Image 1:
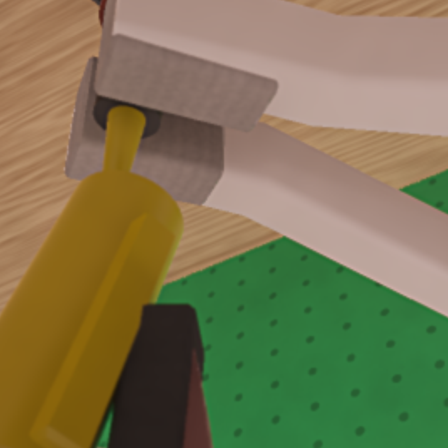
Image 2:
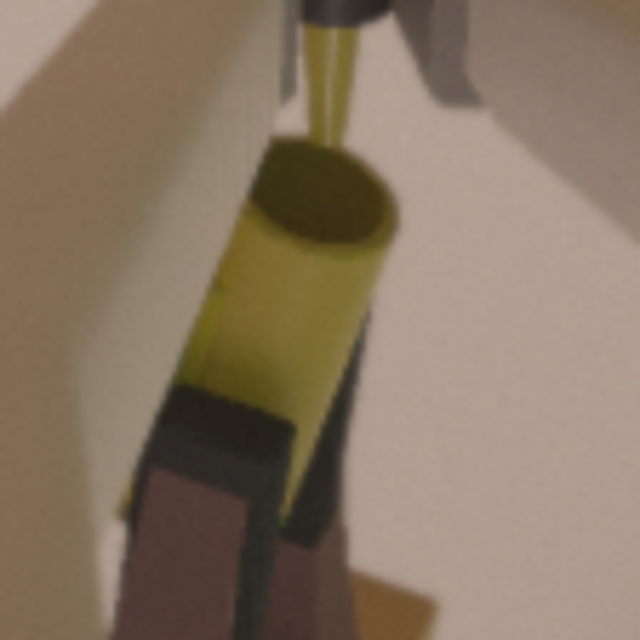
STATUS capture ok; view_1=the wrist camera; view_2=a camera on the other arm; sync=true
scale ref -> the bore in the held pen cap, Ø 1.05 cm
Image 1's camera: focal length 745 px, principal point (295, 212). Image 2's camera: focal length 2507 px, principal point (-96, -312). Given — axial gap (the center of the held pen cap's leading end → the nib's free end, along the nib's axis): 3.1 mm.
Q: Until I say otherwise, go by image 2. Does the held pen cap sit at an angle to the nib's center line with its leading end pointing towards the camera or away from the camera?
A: Towards

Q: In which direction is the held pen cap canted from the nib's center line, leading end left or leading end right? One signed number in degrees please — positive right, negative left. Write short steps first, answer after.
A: Leading end at (314, 191)
20 mm back along its center line: (244, 383)
If it were straight, that would be at (305, 429)
The difference has a component of 64.1 px left
At about 13.62 px/mm, that's 64.1 / 13.62 = 4.7 mm
Its rear end leans asin(4.7 / 20) = 14° that way, so its leading end points right
Final answer: 14

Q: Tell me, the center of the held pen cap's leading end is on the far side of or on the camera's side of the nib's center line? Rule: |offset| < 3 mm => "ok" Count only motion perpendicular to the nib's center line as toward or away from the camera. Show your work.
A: Image 2: leading end at (314, 191), nib at (326, 137)
Image 1: leading end at (129, 213), nib at (112, 190)
Let g be the gap along the axis, d the offset away from image 2's camera, and s the offset to the right in image 2
s ≈ -0.7 mm
In image 2 it looks 3.9 mm out along the axis: 0.88 g - 0.48 d = 3.9
In image 1 it looks 2.3 mm across the axis (right is positive): -1.0 d + 0.04 s = 2.3
Solving: g = 3.2 mm, d = -2.3 mm
Final answer: ok
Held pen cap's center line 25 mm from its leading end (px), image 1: (37, 400)
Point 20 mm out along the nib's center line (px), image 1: (78, 355)
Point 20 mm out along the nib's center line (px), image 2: (317, 375)
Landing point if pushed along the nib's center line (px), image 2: (316, 152)
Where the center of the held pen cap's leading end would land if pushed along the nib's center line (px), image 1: (133, 190)
